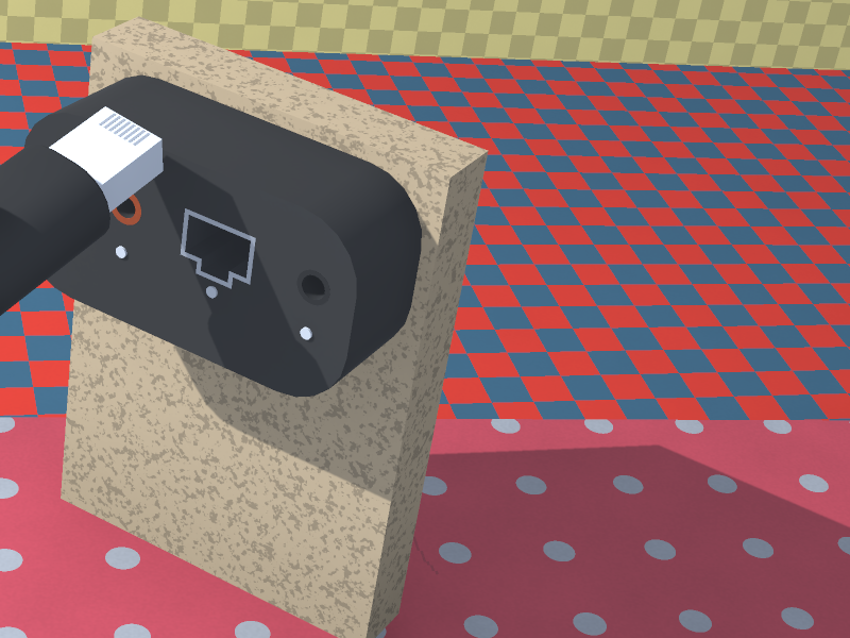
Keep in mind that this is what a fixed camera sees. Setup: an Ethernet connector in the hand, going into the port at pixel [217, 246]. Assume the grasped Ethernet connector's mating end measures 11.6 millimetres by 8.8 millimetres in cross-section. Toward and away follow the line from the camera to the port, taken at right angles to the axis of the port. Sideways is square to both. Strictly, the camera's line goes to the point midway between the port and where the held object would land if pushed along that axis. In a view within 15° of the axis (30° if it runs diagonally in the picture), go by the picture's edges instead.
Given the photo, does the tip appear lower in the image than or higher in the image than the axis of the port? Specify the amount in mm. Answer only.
21.1 mm higher
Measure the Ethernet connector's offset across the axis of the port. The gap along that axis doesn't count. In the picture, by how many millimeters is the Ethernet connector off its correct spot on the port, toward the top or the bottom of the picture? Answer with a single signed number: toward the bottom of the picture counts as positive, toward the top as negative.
-21.1 mm
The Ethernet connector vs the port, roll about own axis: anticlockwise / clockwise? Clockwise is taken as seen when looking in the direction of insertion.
clockwise
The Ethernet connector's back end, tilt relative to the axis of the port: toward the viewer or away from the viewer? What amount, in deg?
15 degrees away
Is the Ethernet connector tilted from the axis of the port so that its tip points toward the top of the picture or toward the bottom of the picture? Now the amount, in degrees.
7 degrees up
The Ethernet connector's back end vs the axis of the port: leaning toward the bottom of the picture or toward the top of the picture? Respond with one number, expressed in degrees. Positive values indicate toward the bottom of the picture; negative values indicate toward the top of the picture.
7
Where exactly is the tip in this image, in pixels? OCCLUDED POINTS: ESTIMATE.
(135, 138)
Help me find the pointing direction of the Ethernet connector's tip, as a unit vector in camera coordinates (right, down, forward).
[0.58, -0.56, 0.58]
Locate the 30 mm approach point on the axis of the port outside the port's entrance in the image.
(102, 320)
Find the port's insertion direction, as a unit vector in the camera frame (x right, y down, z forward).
[0.48, -0.39, 0.79]
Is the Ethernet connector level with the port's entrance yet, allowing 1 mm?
no
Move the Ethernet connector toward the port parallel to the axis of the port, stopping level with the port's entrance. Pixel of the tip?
(157, 126)
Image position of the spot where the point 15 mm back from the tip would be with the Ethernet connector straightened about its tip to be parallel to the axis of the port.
(75, 169)
